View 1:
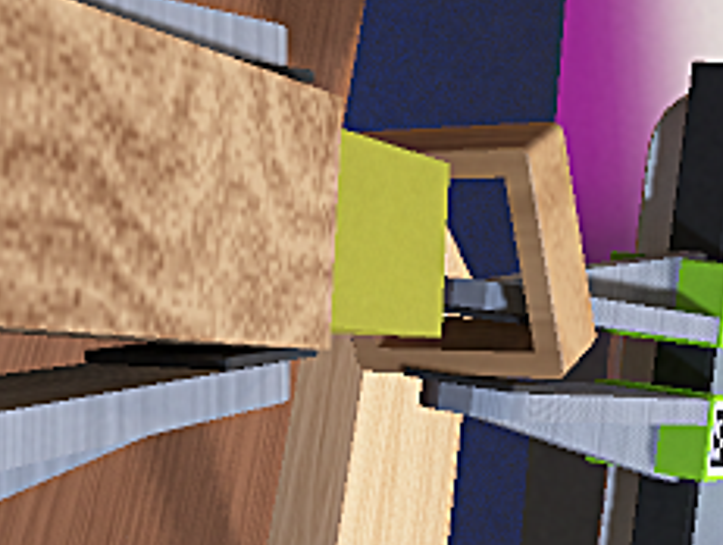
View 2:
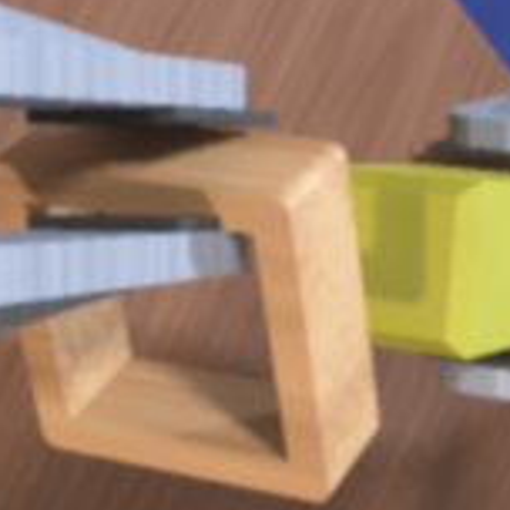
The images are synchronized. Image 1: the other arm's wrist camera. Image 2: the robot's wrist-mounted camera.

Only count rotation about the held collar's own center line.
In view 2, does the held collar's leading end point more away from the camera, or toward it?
Away

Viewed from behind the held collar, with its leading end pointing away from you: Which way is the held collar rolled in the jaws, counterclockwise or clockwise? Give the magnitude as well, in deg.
7 degrees clockwise
